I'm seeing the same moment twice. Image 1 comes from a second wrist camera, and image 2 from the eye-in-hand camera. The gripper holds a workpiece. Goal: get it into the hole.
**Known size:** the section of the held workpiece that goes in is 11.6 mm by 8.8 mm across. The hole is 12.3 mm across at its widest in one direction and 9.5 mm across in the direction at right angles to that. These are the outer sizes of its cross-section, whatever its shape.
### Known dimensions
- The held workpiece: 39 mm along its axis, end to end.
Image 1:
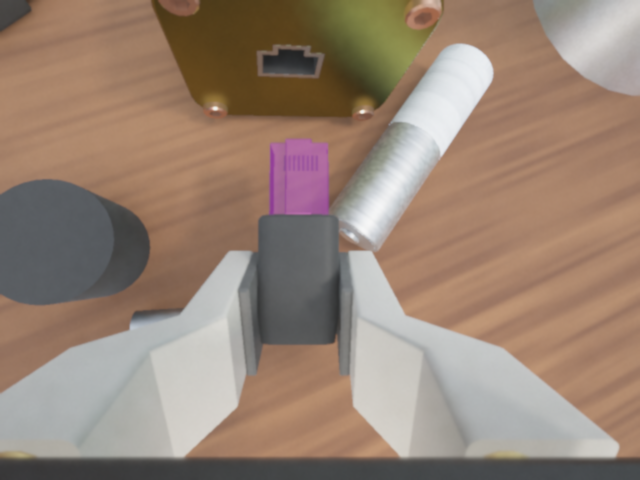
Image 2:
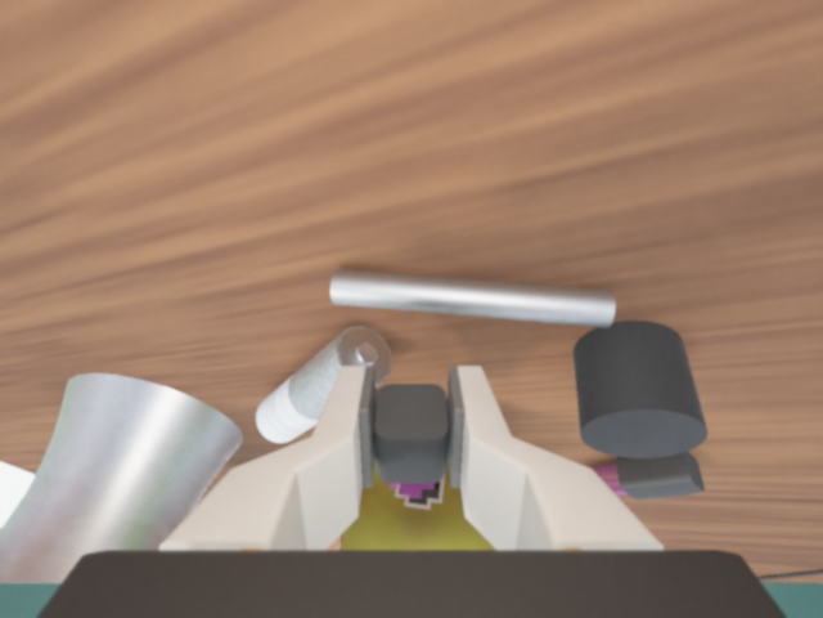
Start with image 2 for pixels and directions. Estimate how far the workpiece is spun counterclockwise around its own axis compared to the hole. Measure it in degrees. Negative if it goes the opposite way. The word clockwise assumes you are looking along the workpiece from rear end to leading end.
8.4
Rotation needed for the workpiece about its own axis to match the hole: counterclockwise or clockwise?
Clockwise
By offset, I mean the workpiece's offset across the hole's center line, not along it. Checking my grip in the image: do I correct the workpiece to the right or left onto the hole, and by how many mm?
Right, 2.2 mm
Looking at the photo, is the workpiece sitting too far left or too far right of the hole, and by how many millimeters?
Too far left, 2.2 mm
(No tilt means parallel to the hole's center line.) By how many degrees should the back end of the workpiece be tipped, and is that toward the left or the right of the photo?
2.8°, toward the left.
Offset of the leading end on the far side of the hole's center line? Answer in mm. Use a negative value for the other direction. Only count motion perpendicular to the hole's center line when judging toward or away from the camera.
-4.3
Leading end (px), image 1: x=300, y=147
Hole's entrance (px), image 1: x=289, y=65
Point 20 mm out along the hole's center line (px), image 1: x=293, y=150
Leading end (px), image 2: x=411, y=476
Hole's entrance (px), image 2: x=420, y=484
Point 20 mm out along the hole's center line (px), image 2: x=417, y=461
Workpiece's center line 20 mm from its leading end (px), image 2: x=411, y=447
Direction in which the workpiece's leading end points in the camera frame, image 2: [0.00, 0.63, 0.78]
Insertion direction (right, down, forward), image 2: [0.05, 0.62, 0.78]
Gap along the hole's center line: 21.0 mm
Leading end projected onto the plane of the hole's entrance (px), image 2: x=414, y=499
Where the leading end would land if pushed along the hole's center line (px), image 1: x=295, y=52
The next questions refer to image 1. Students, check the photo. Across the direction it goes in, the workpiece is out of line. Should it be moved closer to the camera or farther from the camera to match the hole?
Farther
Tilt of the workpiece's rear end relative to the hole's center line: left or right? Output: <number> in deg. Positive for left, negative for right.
2.8
